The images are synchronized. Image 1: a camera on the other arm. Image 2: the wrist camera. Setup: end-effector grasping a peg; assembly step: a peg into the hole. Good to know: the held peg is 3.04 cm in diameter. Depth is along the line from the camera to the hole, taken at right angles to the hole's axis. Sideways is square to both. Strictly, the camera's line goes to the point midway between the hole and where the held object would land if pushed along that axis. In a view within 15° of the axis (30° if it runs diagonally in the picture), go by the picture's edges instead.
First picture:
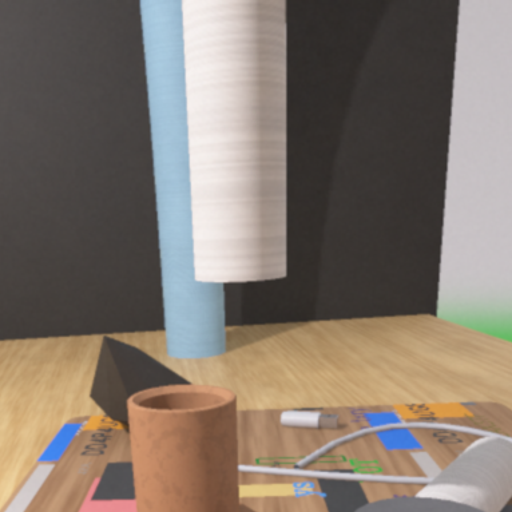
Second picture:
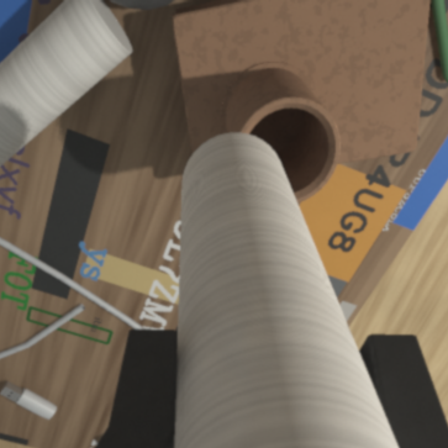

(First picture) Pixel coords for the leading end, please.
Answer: [240, 277]

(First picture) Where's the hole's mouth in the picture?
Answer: [181, 396]

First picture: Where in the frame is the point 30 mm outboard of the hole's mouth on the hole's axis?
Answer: [176, 309]

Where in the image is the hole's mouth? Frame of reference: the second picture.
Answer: [286, 155]

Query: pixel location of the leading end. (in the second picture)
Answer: [232, 185]

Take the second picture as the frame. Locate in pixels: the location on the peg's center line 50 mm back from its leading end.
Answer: [246, 264]

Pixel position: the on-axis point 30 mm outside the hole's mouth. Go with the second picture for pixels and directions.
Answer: [300, 184]

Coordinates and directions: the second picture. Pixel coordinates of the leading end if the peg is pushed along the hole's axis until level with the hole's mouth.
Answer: [225, 146]

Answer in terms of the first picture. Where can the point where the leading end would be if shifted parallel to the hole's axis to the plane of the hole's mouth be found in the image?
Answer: [243, 391]

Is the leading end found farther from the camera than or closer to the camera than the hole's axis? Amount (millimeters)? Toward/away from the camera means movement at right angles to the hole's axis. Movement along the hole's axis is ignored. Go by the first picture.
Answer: farther, 4 mm

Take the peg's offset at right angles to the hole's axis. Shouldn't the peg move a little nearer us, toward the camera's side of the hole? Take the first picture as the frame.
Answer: Yes

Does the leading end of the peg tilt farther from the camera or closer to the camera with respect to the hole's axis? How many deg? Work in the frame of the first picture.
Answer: 0°

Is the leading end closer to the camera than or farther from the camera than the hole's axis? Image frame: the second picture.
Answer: closer
